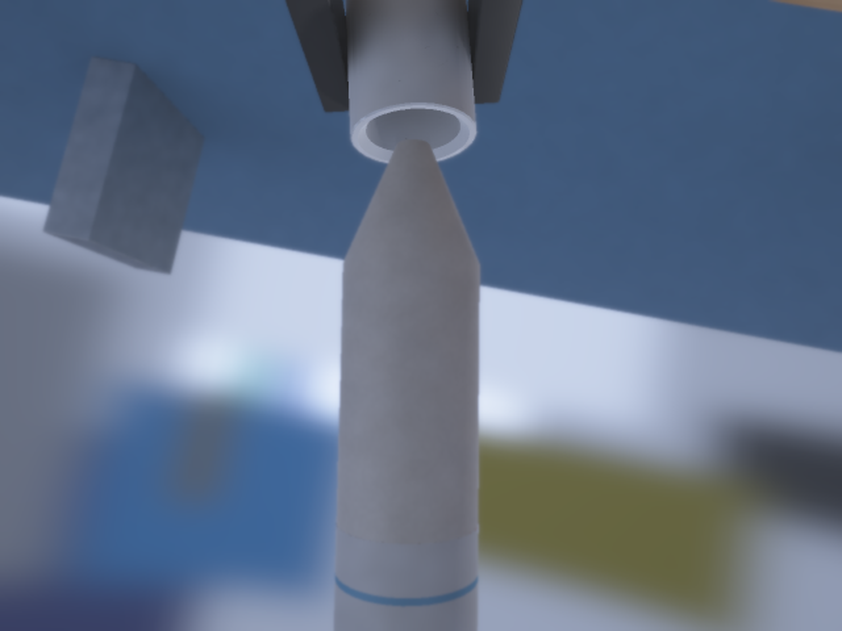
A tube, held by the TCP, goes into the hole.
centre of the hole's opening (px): [413, 138]
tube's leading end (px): [413, 145]
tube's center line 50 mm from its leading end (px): [408, 451]
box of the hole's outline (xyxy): [366, 113, 461, 159]
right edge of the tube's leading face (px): [430, 145]
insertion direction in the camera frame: [-0.06, -0.98, 0.17]
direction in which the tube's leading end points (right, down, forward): [0.01, -1.00, 0.07]
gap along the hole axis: 21.9 mm
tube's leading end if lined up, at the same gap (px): [418, 224]
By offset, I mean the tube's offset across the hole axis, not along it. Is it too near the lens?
Yes
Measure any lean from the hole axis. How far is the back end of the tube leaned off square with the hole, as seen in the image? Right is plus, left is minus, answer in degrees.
-4.1°
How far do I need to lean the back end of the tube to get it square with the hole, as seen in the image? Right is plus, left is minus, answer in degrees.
4.1°
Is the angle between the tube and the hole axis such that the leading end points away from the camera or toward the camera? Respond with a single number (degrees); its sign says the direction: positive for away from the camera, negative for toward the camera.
-5.8
